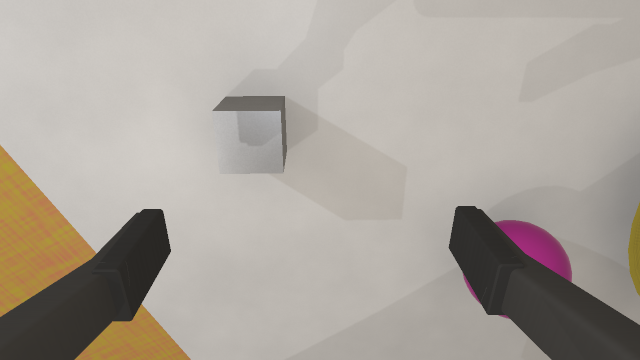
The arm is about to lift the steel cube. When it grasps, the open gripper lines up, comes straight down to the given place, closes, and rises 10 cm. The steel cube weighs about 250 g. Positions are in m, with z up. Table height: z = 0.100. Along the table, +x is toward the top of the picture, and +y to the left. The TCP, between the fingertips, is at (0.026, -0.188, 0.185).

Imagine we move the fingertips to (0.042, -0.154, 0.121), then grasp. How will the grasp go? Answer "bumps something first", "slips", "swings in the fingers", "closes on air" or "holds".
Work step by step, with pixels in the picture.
Open fingertips: (137, 136) and (345, 135)
Their height above the table: 0.021 m
Way in: clear.
The fingers overlap it by 0.011 m from their tips.
Width at the pads: 0.031 m
Once gripped, the pads press on it head-on.
Weight: about 250 g
Center of mass: (253, 133), 0.001 m horizontally from the middle of where it's gripped
The pads can hold that.
Answer: holds

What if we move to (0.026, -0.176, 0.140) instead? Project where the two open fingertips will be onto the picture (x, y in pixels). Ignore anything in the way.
(174, 179) and (393, 177)

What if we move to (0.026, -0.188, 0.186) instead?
(167, 232) and (453, 229)

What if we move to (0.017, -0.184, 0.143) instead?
(193, 198) and (410, 196)

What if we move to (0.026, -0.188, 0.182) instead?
(170, 226) and (448, 223)

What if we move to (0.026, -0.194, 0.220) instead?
(144, 299) and (512, 293)

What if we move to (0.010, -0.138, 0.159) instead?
(80, 231) and (315, 228)
